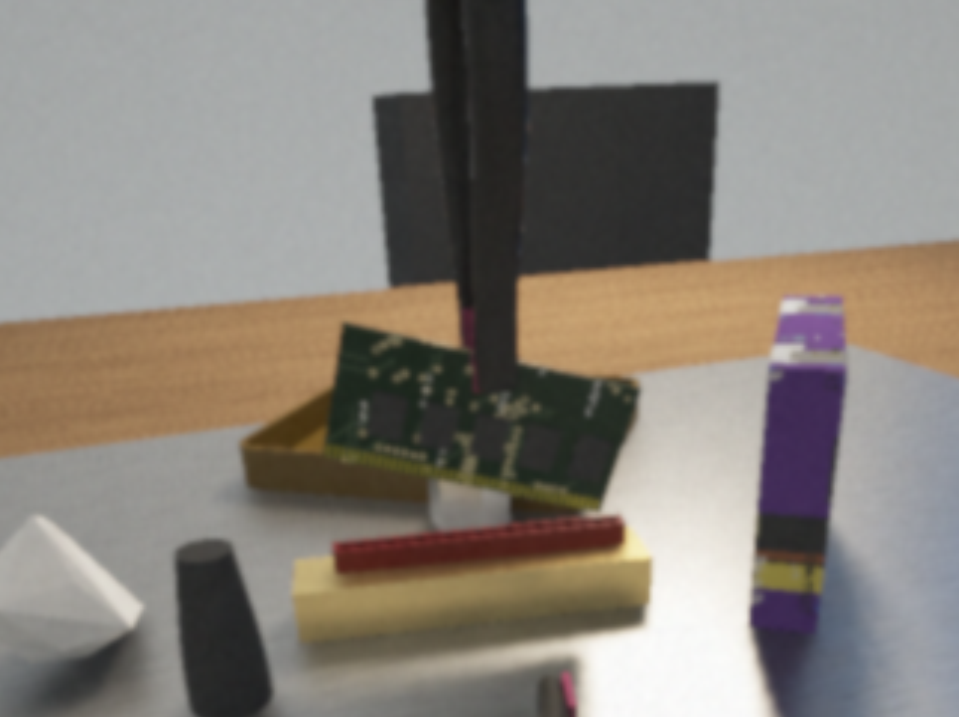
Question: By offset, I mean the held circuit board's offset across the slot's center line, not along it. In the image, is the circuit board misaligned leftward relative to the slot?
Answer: Yes
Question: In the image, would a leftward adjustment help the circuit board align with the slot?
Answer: No
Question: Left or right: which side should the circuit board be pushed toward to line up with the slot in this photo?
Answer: right
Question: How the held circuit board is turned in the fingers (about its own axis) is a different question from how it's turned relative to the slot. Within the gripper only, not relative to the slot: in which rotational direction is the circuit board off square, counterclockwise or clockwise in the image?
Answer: Clockwise
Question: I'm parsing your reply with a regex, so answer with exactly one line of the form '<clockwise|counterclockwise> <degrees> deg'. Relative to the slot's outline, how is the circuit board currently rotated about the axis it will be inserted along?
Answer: clockwise 8 deg
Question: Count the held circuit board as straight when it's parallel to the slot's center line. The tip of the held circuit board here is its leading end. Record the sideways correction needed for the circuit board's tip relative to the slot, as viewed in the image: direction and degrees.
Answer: Right, 15°
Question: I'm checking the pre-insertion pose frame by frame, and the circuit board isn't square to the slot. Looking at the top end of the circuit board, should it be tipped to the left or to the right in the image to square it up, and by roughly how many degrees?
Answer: To the left, about 15°
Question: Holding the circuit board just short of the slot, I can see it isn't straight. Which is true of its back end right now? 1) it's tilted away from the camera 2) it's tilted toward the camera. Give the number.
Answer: 2
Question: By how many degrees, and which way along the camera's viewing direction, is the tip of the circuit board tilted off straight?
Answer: 9° away from the camera
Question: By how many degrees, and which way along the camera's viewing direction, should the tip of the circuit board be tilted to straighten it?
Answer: 9° toward the camera
